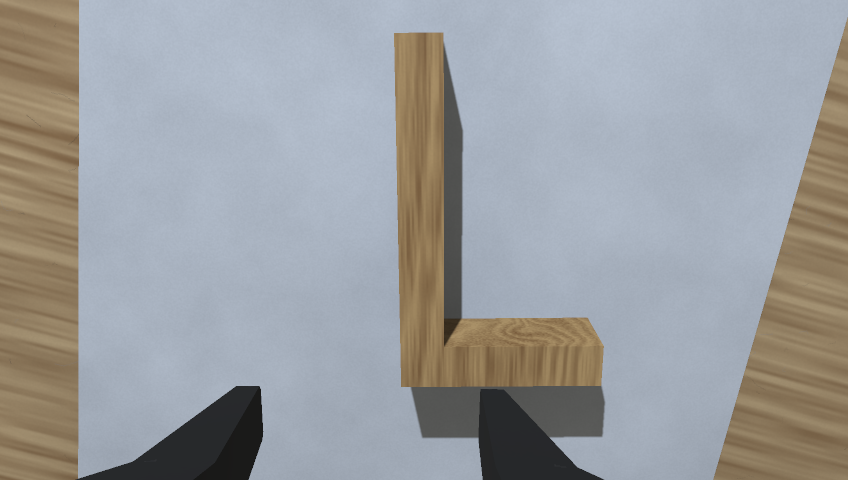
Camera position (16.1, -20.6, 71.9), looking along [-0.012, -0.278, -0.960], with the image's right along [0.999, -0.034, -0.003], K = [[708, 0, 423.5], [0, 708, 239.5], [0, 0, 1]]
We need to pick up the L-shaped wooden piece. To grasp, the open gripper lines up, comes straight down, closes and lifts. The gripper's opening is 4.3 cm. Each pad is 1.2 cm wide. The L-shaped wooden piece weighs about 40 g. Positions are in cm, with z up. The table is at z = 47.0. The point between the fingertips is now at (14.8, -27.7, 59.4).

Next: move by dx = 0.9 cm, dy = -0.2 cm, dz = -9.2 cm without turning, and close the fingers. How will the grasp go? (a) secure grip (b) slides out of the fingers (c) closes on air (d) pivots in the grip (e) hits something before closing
c

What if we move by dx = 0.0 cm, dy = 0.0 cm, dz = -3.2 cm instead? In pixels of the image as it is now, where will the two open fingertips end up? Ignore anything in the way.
(291, 343) and (469, 346)

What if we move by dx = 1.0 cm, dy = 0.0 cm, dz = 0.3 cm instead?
(308, 416) and (529, 419)
